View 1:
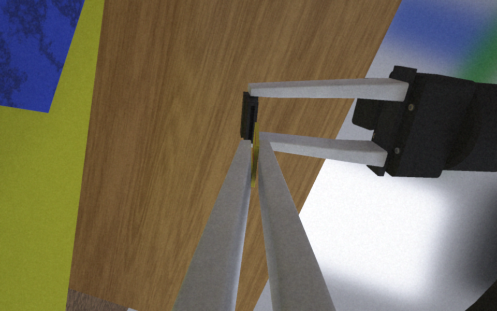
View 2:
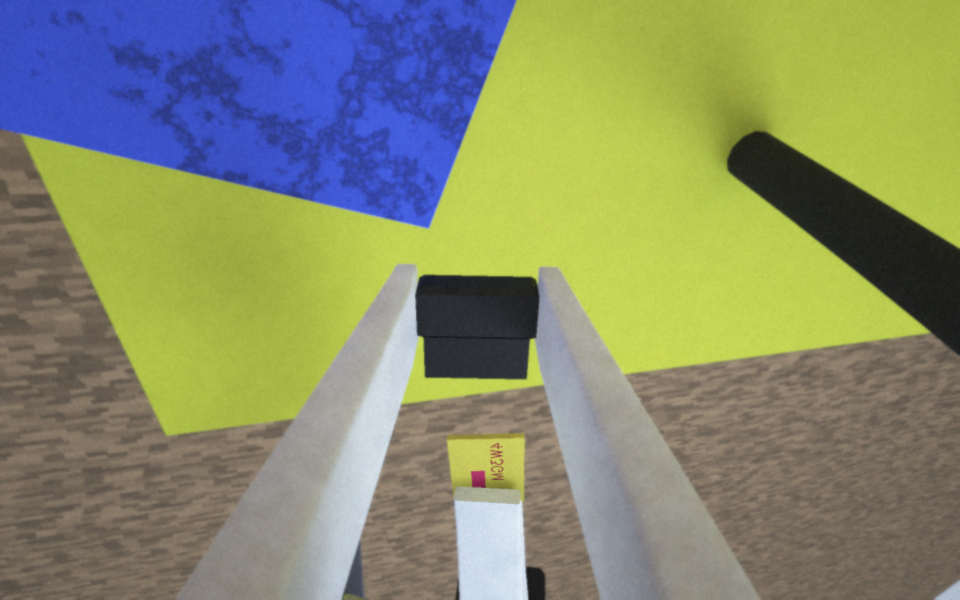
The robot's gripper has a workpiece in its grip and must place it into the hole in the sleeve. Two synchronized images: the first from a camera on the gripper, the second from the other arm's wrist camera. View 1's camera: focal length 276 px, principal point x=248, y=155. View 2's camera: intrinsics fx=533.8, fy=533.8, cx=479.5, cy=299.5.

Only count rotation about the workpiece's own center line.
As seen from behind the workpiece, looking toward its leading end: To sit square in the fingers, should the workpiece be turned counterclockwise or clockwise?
counterclockwise
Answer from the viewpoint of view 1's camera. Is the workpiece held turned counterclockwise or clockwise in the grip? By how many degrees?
clockwise, 5°
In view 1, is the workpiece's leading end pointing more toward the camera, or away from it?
away
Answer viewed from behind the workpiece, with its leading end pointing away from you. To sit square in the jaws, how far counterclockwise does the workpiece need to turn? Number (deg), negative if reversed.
5
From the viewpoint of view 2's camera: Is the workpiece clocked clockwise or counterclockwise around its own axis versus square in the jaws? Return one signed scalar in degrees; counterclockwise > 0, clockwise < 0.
5
